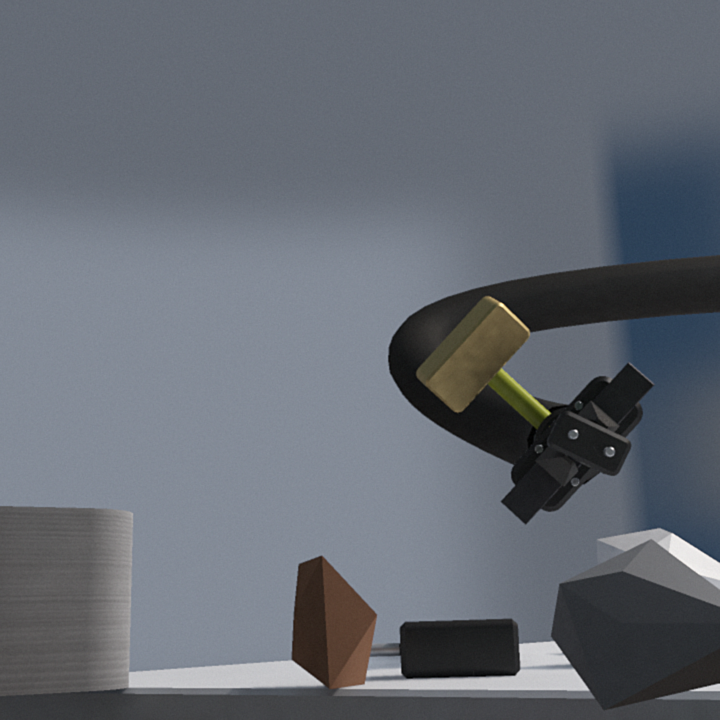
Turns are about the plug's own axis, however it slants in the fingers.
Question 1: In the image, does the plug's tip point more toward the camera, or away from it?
Toward
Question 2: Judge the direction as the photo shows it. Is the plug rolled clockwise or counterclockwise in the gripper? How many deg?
16° counterclockwise
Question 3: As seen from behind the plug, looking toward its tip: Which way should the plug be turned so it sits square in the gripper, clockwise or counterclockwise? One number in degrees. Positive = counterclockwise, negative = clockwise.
16
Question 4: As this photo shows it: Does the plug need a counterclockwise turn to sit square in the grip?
No
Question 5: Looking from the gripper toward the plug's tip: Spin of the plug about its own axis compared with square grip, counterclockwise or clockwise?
Clockwise
